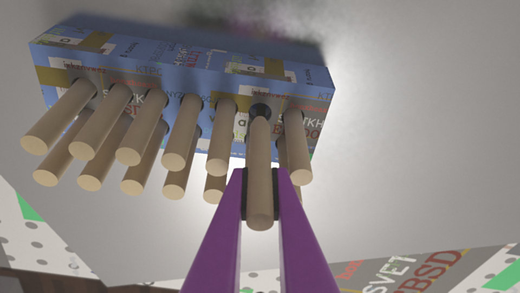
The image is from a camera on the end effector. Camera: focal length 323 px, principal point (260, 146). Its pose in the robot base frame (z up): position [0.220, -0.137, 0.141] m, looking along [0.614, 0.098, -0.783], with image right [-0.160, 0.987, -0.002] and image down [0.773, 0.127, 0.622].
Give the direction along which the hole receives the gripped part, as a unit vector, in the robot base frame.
[0.00, 0.00, -1.00]
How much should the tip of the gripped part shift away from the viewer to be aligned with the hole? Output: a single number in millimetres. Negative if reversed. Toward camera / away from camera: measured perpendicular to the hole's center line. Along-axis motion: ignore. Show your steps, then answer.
Tip at (260, 121), hole at (259, 113)
Gap along the axis ≈ 7.4 mm
Pushed straight in, it lands at (260, 111)
Its miss has a component of 1.5 px toward the viewer
Scale that way ≈ 1.95 px/mm
Offset = 1.5 / 1.95 = 0.8 mm
=> 0.8
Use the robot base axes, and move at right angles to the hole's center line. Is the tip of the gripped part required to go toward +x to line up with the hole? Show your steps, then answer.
Move to the right ≈ 0.0 mm, along [-0.16, 0.99, 0.00]
Move away from the viewer ≈ 0.8 mm, along [0.99, 0.16, 0.00]
x: 0.0 × -0.16 + 0.8 × 0.99 = 0.8 mm
=> yes
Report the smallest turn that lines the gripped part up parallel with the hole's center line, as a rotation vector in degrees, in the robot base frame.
[0, 0, 0]
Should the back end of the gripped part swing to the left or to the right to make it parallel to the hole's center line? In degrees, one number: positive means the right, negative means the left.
0
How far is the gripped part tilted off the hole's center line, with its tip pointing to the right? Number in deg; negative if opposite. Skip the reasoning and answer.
0
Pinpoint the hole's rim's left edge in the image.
(248, 113)
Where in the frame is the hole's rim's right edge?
(271, 113)
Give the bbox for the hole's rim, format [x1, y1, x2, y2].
[248, 103, 271, 122]
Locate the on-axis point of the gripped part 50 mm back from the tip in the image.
(260, 215)
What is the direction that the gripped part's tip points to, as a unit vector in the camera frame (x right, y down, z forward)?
[0.00, -0.62, 0.78]
